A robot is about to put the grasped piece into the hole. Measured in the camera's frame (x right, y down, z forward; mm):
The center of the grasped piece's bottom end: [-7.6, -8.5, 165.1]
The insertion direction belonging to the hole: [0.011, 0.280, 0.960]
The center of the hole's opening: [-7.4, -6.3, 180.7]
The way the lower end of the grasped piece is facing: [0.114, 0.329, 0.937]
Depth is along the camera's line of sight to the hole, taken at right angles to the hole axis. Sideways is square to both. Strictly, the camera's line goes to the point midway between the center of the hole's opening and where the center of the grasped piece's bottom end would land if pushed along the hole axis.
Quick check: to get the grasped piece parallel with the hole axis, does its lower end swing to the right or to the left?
Left
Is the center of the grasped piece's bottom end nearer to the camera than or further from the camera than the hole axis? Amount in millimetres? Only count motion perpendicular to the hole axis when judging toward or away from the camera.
Nearer, 2 mm
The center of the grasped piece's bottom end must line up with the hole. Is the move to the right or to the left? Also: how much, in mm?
0 mm
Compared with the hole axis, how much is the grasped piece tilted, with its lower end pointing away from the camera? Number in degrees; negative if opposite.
-4
